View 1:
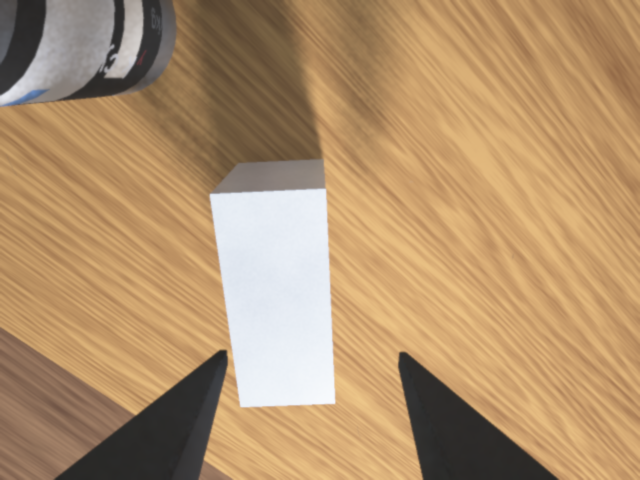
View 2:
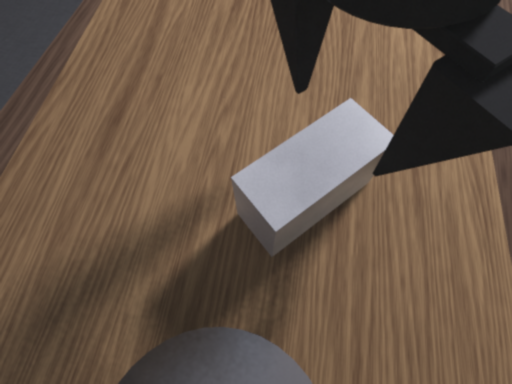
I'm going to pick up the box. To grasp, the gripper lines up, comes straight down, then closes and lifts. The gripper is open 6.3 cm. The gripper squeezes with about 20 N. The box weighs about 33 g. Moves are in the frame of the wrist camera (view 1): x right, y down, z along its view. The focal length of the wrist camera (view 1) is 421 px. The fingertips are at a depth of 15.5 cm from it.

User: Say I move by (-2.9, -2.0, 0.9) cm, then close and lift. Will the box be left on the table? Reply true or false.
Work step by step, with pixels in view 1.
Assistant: Open fingertips: (159, 299) and (321, 302)
Their height above the table: 2.4 cm
Way in: a finger hits the box at (322, 329).
Answer: true

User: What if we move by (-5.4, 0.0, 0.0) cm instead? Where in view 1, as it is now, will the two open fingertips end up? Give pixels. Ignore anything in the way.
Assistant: (82, 356) and (253, 358)

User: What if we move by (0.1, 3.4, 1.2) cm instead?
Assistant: (235, 433) and (394, 435)

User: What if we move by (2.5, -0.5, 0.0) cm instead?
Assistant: (295, 342) and (465, 344)
